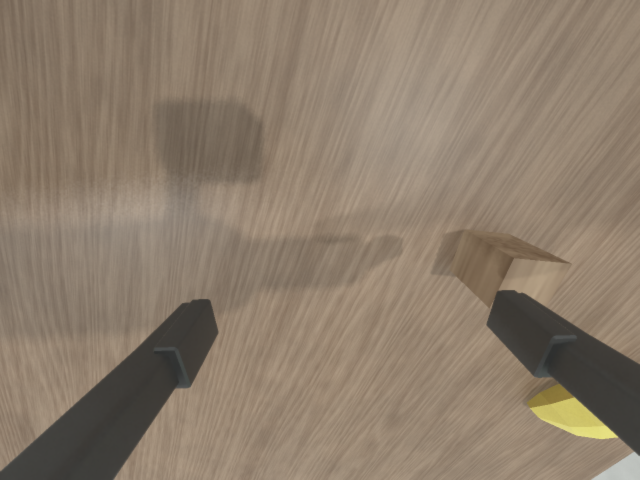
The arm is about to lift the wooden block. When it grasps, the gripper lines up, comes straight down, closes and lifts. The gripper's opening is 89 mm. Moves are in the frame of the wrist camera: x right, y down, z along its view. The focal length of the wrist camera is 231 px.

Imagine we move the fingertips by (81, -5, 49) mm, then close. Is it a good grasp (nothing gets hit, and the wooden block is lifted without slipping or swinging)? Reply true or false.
true
